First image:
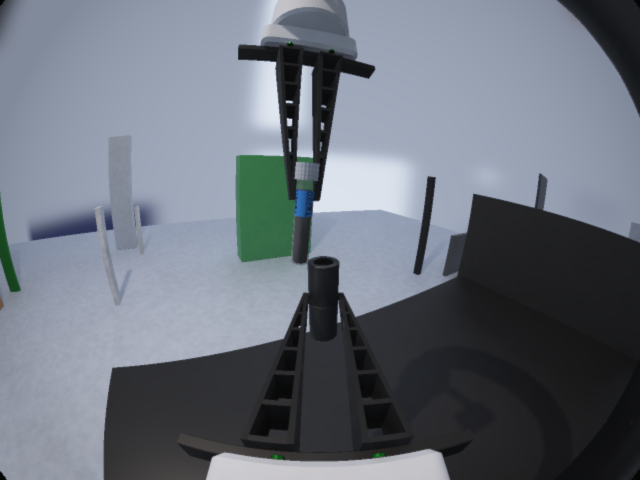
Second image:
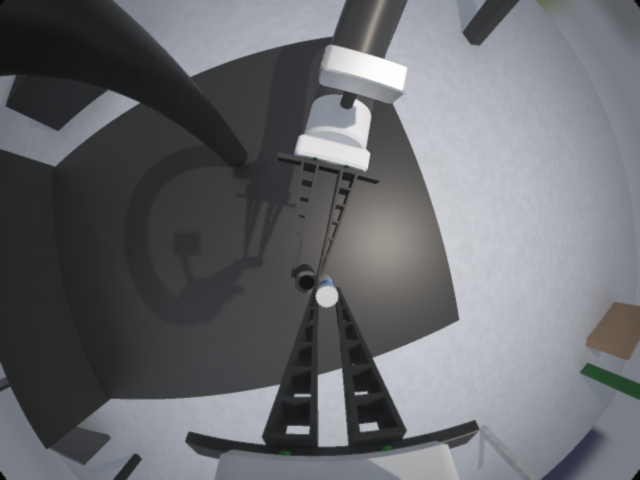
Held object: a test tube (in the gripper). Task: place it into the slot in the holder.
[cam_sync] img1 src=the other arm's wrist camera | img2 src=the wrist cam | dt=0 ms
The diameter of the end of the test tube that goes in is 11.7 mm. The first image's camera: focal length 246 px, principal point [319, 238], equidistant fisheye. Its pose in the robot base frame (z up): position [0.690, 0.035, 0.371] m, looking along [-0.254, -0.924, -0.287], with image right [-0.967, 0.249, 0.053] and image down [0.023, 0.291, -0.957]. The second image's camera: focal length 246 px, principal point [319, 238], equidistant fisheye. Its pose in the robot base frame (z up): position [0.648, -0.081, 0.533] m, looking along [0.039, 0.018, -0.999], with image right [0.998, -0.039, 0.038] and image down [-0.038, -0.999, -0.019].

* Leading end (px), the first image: [299, 262]
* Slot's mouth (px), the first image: [323, 261]
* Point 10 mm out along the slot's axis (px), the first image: [323, 247]
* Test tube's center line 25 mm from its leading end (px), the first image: [302, 226]
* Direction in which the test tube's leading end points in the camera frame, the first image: [-0.09, 0.96, 0.26]
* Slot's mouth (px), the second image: [306, 282]
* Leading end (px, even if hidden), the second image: [325, 280]
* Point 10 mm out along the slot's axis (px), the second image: [307, 284]
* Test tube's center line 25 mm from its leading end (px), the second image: [325, 285]
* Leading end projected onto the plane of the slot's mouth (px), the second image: [325, 280]
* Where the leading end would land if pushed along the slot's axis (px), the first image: [299, 264]

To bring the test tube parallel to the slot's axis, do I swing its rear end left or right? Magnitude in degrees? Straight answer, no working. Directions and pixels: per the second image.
5.7° right

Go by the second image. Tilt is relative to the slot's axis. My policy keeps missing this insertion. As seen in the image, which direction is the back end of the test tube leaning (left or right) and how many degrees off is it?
Left, 5.7 degrees

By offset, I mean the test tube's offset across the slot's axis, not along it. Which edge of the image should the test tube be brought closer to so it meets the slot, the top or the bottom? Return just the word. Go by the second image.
bottom

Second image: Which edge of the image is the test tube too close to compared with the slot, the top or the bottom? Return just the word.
top

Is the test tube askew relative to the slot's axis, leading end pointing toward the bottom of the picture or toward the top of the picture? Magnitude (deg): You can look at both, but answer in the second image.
0.1° down

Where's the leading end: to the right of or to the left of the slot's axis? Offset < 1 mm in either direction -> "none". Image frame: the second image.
Right

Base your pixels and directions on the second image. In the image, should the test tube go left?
Yes

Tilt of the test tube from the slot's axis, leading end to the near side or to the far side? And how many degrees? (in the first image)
0.9° to the near side

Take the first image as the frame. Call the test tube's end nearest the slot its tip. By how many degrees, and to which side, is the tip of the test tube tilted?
5.7° to the left

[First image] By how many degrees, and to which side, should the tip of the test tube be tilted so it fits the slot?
5.7° to the right
